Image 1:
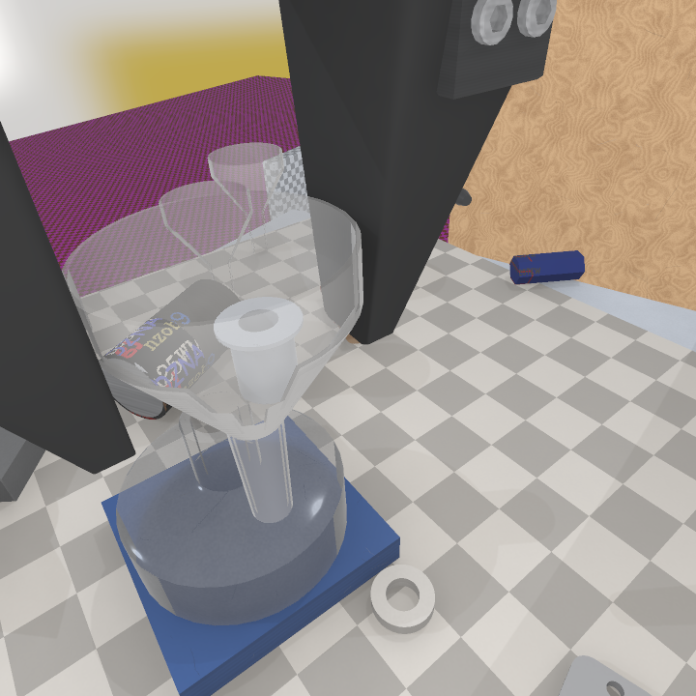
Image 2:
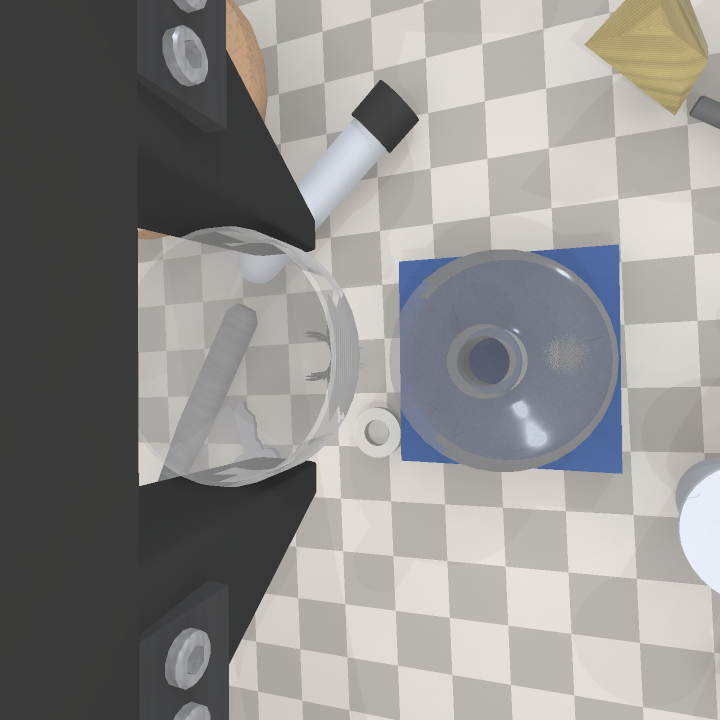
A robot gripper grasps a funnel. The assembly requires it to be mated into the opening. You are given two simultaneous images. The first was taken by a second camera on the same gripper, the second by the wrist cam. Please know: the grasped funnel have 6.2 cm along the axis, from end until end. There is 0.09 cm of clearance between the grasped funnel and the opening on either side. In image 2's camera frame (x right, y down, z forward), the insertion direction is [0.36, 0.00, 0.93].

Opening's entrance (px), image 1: x=214, y=415
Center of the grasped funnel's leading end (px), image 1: x=272, y=505
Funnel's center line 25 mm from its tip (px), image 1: x=254, y=422
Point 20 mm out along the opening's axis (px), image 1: x=198, y=354
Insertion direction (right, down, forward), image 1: [0.05, 0.80, 0.59]
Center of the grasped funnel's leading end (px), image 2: x=354, y=355
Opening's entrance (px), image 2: x=482, y=361
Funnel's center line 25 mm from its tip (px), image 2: x=313, y=356
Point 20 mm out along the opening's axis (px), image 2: x=469, y=362
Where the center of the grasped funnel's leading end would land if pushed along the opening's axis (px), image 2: x=354, y=355
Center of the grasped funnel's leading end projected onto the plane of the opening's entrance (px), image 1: x=272, y=505
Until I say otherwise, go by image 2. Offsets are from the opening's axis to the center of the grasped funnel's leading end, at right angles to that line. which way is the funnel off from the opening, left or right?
left
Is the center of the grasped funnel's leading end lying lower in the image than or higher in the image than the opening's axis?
Higher
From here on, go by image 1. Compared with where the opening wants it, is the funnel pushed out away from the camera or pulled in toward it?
Pulled in
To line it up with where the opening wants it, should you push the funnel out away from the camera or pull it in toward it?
Push out
